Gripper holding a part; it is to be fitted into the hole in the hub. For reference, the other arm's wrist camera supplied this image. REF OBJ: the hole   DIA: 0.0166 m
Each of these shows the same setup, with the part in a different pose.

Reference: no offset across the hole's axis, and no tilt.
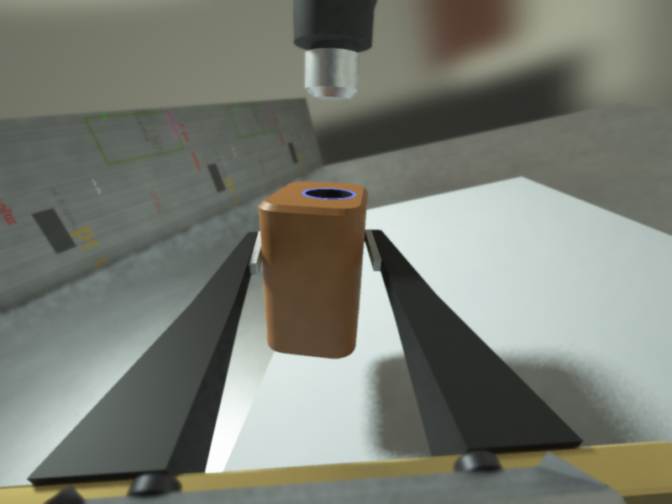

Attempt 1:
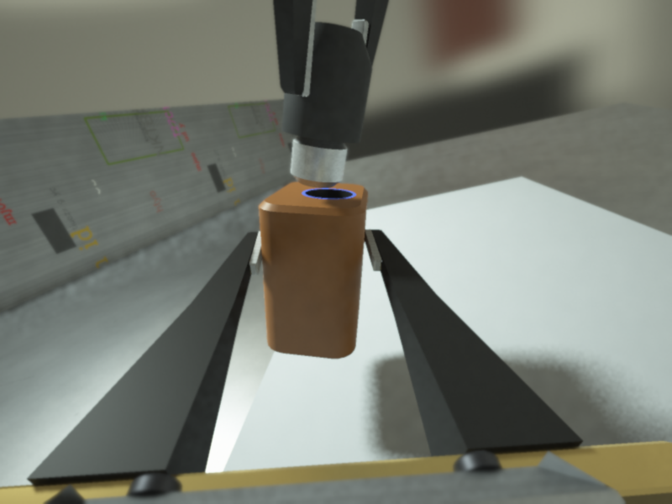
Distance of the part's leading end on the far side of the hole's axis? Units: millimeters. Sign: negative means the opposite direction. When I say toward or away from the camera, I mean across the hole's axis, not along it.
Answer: -9.3
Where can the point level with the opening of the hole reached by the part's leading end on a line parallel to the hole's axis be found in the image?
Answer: (315, 199)

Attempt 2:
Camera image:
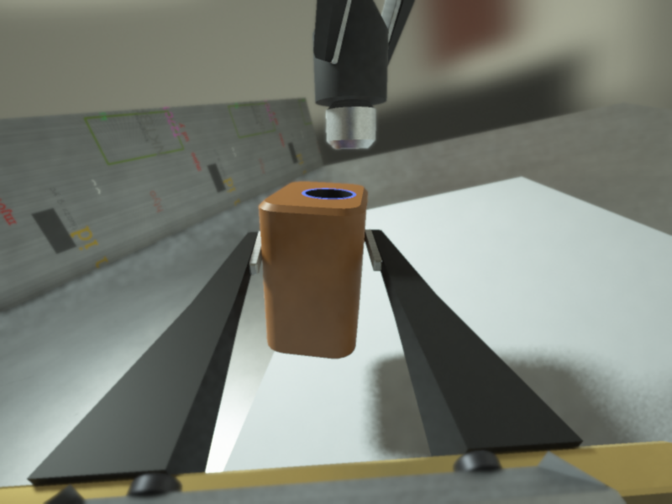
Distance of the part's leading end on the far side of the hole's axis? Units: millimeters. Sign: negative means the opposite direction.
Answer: +2.1
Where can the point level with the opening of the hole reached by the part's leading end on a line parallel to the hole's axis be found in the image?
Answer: (348, 193)

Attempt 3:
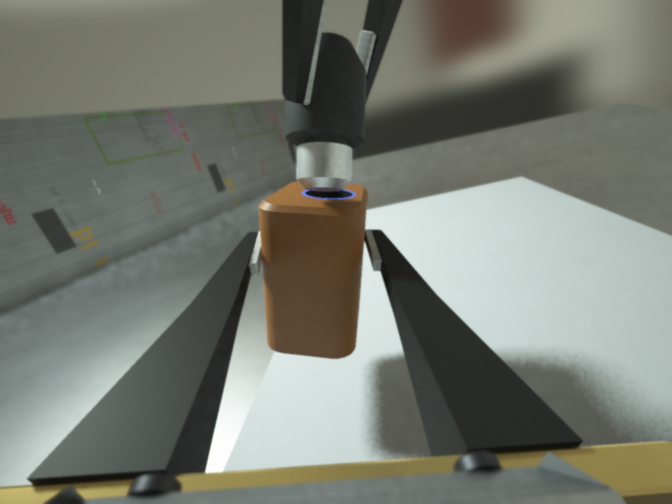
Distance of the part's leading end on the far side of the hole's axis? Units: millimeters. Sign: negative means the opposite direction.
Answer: -14.7
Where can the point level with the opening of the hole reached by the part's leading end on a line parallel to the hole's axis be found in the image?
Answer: (323, 203)

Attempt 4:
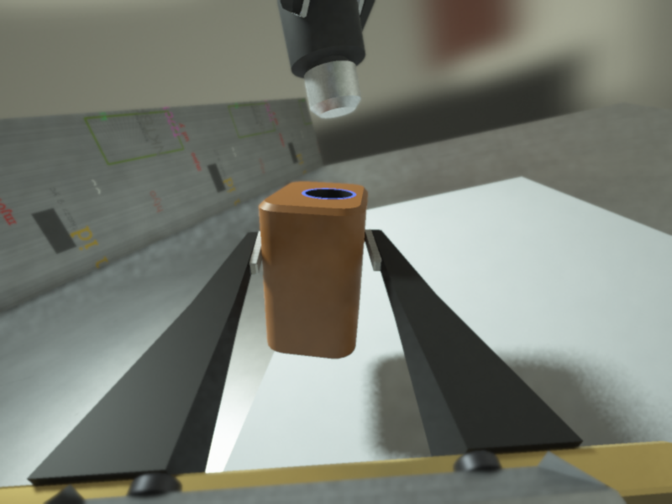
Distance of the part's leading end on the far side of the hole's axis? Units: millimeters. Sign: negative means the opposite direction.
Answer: -1.1
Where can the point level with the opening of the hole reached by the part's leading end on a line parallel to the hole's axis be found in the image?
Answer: (334, 194)

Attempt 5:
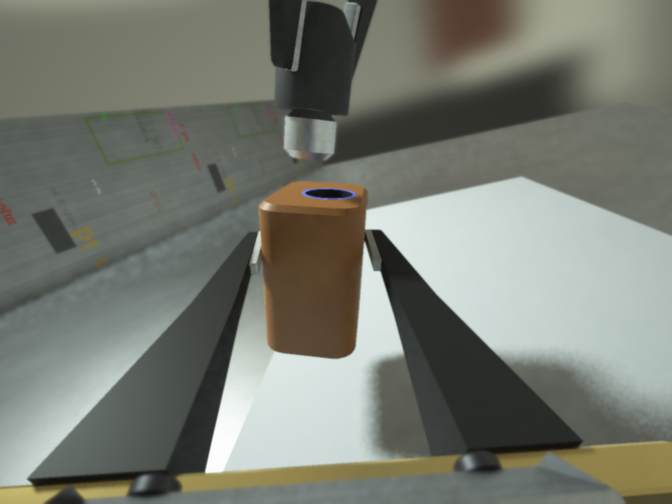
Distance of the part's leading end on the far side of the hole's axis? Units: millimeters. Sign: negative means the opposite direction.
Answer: -1.1
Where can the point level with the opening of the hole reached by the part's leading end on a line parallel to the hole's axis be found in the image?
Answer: (308, 193)

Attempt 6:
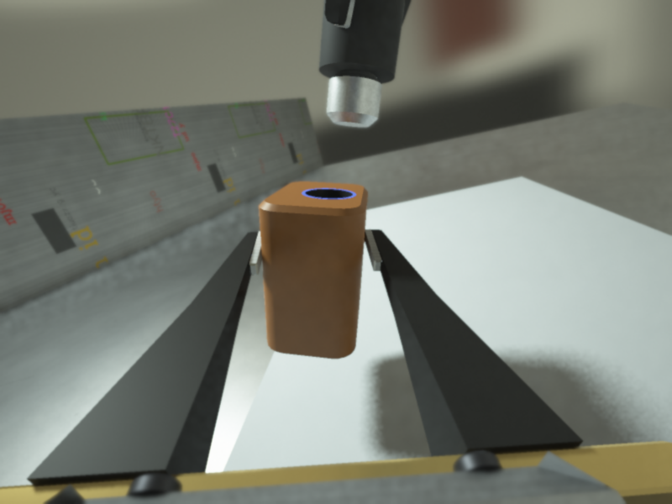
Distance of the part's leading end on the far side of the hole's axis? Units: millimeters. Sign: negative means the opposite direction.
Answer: -1.4
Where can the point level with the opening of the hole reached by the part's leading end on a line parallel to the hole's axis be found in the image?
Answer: (347, 195)

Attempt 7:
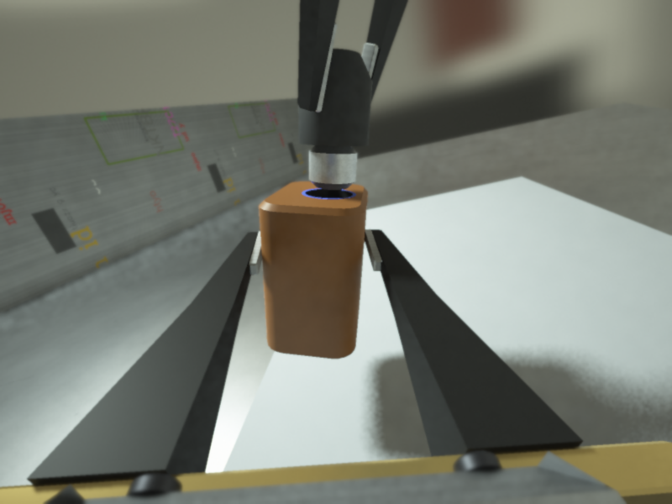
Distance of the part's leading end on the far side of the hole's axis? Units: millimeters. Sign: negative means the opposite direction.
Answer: +1.5
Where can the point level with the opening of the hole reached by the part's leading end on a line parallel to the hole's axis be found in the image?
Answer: (332, 192)
